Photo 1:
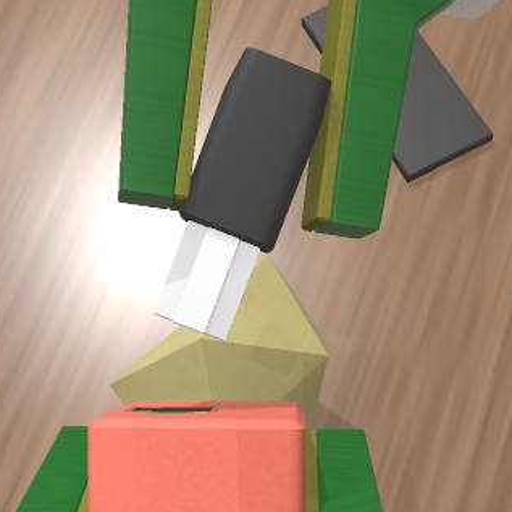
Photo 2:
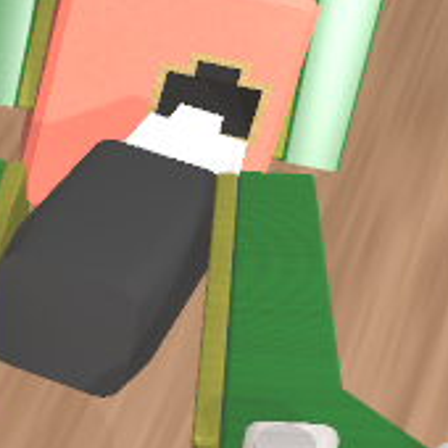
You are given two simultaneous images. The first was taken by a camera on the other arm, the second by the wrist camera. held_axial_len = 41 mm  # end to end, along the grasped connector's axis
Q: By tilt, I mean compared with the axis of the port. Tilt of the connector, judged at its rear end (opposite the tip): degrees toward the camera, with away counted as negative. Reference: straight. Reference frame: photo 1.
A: 4°
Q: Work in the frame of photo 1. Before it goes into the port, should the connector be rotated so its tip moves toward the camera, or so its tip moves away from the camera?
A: It should be rotated so its tip moves toward the camera.
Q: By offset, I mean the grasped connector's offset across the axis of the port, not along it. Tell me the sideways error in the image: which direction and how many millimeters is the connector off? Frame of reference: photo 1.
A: Right, 2.6 mm
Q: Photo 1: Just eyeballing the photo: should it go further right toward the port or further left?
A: It should go further left.
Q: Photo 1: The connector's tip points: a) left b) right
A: a
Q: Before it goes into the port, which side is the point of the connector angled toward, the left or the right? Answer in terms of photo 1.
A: It's angled toward the left.
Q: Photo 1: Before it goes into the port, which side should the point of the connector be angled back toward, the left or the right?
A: It should be angled back toward the right.
